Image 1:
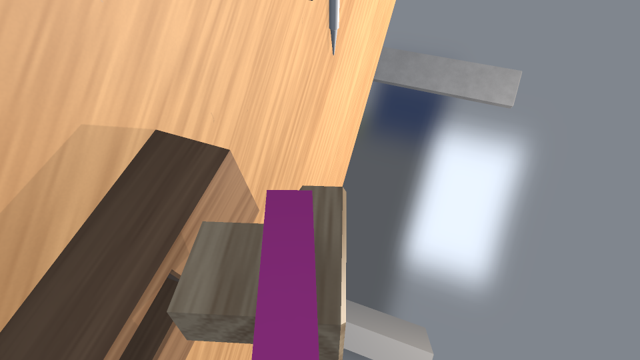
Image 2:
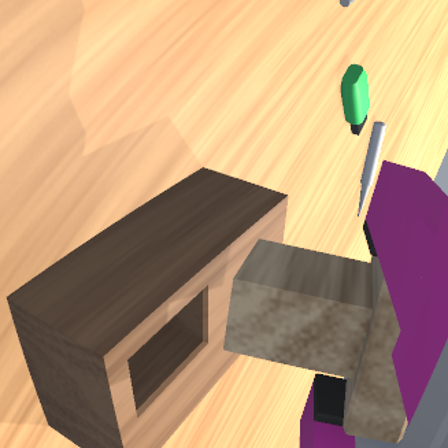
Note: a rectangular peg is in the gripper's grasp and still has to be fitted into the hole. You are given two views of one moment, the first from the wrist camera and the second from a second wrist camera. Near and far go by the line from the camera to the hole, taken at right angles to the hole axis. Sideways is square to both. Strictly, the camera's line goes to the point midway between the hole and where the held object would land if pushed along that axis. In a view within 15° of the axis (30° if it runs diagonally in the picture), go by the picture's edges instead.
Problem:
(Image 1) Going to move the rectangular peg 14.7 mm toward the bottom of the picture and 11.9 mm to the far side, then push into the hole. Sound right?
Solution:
Not yet. Swing the rectangular peg's tail end 17° toward the bottom of the picture and 3° to the near side, pivoting on its tip. Turn it 15° counterclockwise, as seen from its tail end. Then make that move, and slide it straight in.
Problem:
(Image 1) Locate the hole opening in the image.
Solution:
(158, 326)
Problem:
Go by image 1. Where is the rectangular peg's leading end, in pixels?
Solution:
(195, 278)
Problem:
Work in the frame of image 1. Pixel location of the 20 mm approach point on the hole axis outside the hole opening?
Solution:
(218, 352)
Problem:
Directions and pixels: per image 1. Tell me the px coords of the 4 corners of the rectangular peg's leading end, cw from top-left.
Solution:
(202, 221), (215, 254), (186, 340), (166, 311)
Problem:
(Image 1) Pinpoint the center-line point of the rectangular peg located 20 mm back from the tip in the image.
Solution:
(267, 281)
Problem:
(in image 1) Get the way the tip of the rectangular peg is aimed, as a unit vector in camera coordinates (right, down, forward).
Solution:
[-1.00, -0.03, 0.05]
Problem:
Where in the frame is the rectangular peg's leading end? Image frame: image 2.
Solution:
(242, 290)
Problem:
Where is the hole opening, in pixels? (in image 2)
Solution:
(172, 350)
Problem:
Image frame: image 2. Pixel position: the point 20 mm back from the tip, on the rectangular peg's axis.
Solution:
(329, 309)
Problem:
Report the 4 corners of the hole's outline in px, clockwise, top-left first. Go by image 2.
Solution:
(131, 360), (206, 289), (206, 342), (139, 413)
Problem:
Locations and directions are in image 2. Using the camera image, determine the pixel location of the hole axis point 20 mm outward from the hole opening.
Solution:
(248, 387)
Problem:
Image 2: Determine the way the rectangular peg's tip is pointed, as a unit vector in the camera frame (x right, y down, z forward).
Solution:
[-0.98, -0.21, 0.03]
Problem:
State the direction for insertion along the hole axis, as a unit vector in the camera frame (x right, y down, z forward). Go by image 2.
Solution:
[-0.90, -0.34, 0.28]
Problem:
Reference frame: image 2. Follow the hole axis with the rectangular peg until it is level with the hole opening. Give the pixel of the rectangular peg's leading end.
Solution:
(207, 275)
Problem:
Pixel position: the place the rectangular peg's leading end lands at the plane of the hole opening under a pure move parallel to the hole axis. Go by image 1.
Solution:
(166, 267)
